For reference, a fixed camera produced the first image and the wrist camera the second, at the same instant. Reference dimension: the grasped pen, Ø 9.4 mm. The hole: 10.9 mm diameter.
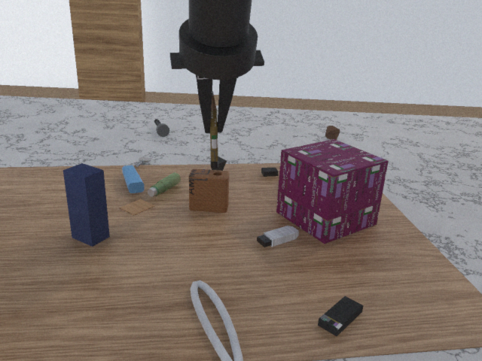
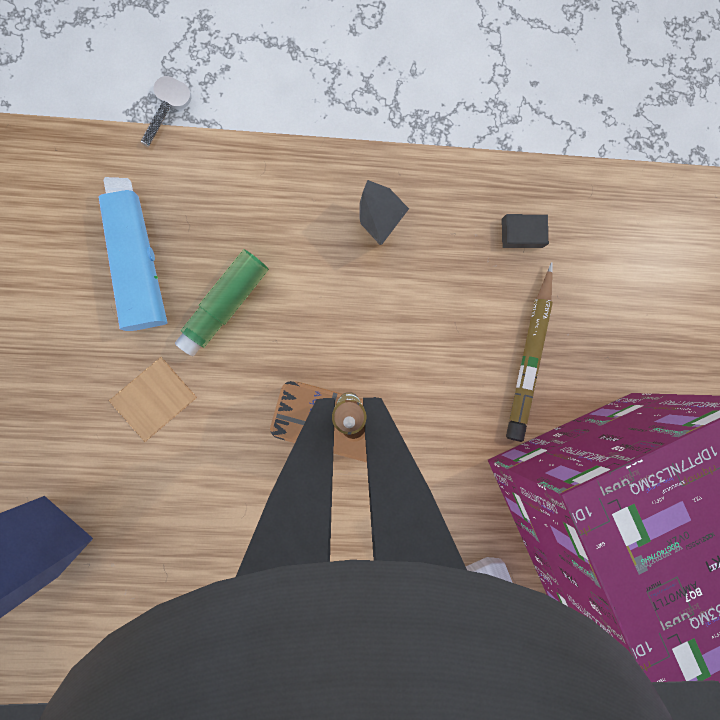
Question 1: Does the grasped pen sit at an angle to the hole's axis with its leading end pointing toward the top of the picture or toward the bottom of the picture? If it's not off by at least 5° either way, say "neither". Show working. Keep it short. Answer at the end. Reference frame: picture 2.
Leading end at (348, 403)
50 mm back along its center line: (349, 410)
If it were straight, that would be at (355, 409)
The difference has a component of 1.7 px toward the bottom of the picture
At about 3.1 px/mm, that's 1.7 / 3.1 = 0.5 mm
Its tail end leans asin(0.5 / 50) = 1° that way, so its leading end points toward the top of the picture
Answer: neither
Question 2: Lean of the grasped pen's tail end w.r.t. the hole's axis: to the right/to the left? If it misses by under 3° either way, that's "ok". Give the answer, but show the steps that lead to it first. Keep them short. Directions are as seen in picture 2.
Leading end at (348, 403)
50 mm back along its center line: (349, 410)
If it were straight, that would be at (355, 409)
The difference has a component of 6.2 px to the left
At about 3.09 px/mm, that's 6.2 / 3.09 = 2.0 mm
Its tail end leans asin(2.0 / 50) = 2° that way, so its leading end points to the right
Answer: ok
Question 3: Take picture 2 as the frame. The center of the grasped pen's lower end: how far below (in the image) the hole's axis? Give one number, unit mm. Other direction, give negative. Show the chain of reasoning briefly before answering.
Leading end at (348, 403), hole at (353, 426)
Gap along the axis ≈ 3.9 mm
Pushed straight in, it lands at (348, 402)
Its miss has a component of 23.6 px toward the top of the picture
Scale that way ≈ 2.32 px/mm
Offset = 23.6 / 2.32 = 10.2 mm
Answer: -10.2
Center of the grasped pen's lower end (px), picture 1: (214, 167)
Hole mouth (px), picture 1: (217, 173)
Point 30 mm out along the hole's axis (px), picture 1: (217, 151)
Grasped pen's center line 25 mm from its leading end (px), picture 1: (214, 149)
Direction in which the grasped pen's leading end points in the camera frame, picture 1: [0.00, 0.91, 0.42]
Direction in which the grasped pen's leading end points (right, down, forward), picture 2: [-0.02, 0.04, 1.00]
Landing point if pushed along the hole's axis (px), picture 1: (214, 170)
